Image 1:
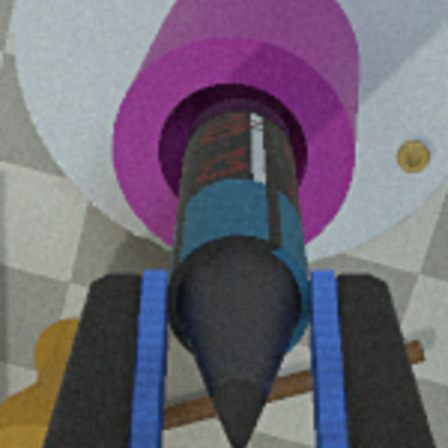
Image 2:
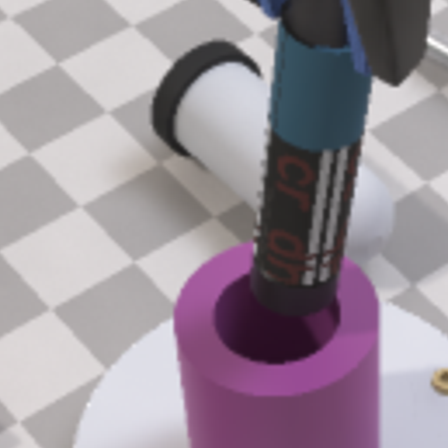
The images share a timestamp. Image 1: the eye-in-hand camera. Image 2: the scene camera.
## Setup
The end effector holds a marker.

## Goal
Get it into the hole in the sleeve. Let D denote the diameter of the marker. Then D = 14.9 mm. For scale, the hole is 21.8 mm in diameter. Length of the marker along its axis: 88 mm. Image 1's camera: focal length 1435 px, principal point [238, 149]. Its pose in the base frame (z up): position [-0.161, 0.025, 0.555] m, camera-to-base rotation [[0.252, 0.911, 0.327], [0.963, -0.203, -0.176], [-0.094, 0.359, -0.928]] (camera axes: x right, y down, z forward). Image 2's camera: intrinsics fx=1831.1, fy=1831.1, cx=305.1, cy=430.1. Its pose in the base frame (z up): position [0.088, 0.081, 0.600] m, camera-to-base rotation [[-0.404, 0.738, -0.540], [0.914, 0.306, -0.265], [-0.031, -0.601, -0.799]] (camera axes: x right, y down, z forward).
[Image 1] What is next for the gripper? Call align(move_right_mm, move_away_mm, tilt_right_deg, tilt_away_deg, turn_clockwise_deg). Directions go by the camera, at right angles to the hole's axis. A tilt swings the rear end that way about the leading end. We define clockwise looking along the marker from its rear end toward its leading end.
align(-0.7, 3.3, -4, 6, 0)
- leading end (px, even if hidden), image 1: [238, 148]
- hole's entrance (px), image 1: [232, 154]
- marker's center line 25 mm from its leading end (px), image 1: [238, 204]
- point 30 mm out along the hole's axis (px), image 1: [208, 241]
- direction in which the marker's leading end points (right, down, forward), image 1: [0.00, -0.28, 0.96]
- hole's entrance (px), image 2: [276, 314]
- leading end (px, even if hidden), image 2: [293, 286]
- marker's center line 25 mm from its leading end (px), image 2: [308, 180]
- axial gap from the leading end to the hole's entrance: 5 mm
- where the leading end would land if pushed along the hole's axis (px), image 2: [294, 307]
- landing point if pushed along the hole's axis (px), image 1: [242, 135]
